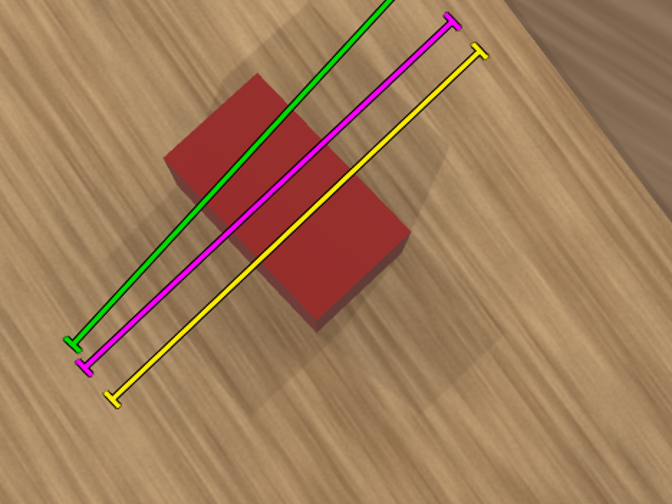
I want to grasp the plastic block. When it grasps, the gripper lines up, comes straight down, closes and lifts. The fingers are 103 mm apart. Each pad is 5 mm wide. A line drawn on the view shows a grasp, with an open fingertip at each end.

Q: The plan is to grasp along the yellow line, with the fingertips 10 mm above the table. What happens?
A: It's held firmly, and lifts cleanly.
